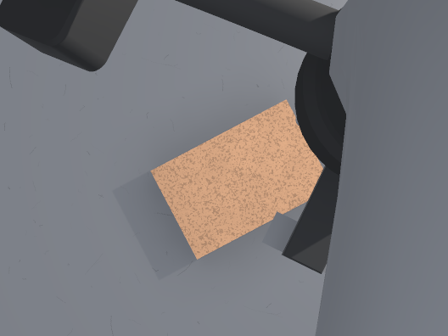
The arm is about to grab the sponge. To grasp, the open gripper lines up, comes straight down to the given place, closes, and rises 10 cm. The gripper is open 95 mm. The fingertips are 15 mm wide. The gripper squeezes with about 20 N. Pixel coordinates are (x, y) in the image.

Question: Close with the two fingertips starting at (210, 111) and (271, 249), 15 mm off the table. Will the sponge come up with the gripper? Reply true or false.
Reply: true
